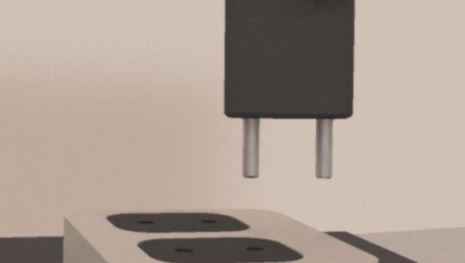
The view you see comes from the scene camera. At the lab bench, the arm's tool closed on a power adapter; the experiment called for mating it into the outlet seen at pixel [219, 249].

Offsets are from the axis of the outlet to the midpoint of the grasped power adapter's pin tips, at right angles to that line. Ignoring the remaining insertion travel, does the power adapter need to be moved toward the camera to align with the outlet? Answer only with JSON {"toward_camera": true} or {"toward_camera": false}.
{"toward_camera": true}
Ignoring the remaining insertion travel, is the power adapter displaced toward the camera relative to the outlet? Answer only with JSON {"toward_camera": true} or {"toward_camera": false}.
{"toward_camera": false}
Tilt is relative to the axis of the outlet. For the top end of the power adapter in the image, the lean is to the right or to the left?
left
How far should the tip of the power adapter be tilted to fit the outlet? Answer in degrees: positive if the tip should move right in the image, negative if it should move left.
-2°
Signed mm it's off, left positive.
-16 mm
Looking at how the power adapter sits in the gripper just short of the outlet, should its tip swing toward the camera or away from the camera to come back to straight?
Its tip should swing 6° away from the camera.
